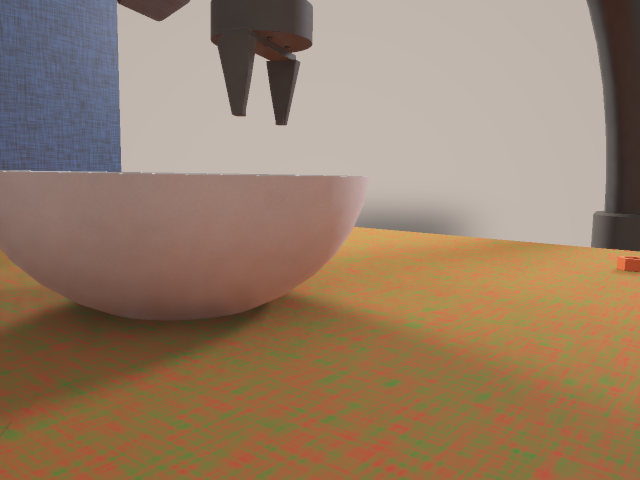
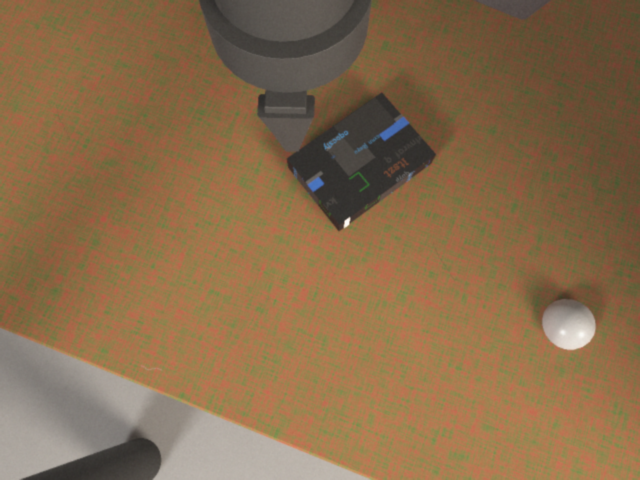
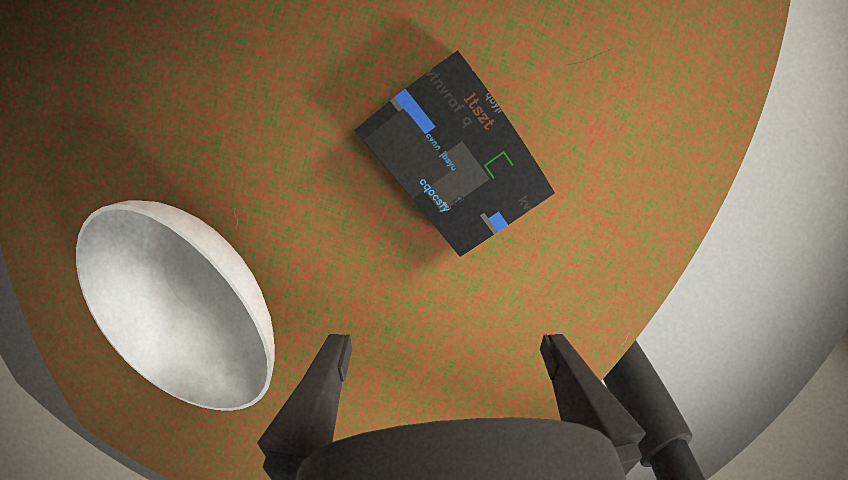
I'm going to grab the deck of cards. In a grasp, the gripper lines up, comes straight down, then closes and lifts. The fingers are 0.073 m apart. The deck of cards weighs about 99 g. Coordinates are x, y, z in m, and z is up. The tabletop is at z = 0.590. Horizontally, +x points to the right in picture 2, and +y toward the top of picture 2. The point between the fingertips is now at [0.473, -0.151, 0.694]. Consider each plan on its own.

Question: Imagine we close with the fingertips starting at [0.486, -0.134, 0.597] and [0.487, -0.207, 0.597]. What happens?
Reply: It slips out as the fingers close.

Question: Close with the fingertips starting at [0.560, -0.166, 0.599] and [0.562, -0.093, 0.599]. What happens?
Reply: A finger hits the deck of cards on the way in.
